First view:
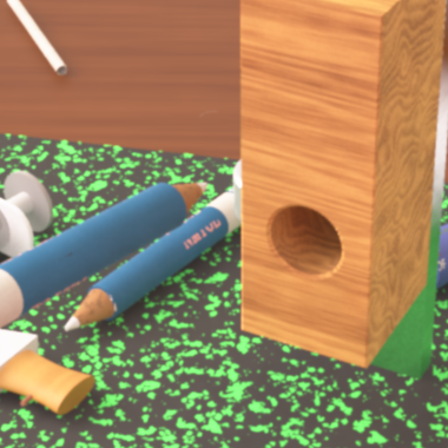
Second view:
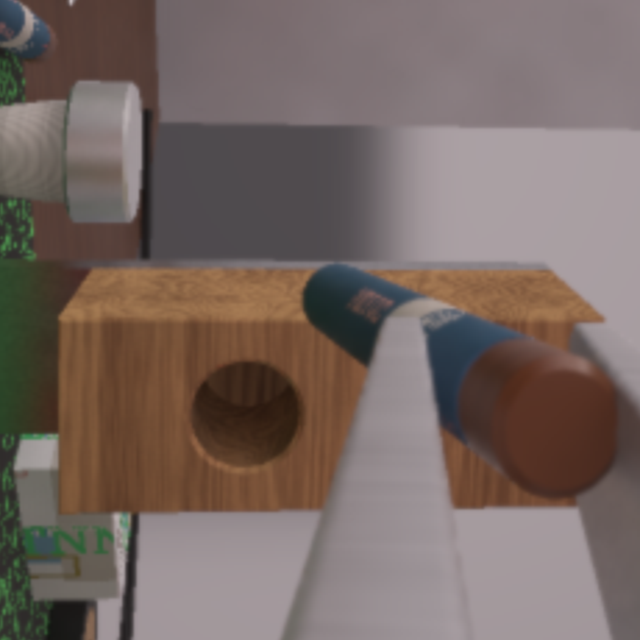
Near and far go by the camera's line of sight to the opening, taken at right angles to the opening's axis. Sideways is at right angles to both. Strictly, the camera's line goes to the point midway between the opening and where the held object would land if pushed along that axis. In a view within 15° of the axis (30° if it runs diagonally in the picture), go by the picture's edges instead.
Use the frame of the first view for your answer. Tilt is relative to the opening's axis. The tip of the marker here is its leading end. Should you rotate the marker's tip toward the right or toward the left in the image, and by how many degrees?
Toward the left, 10°

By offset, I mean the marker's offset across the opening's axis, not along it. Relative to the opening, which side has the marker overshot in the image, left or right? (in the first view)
Left

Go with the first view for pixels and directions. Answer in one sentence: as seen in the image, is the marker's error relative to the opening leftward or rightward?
Its error is leftward.

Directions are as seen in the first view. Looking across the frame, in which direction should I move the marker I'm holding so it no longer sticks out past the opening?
To the right.
